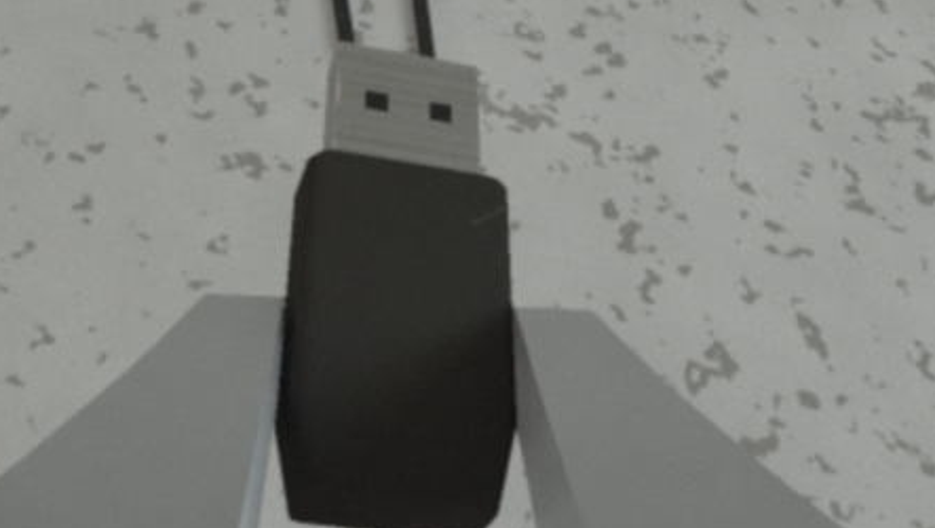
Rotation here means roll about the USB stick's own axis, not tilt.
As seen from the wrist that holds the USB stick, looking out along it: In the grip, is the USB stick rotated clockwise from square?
yes

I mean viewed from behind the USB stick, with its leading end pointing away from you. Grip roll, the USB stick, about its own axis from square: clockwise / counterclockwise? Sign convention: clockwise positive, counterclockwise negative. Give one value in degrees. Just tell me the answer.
+12
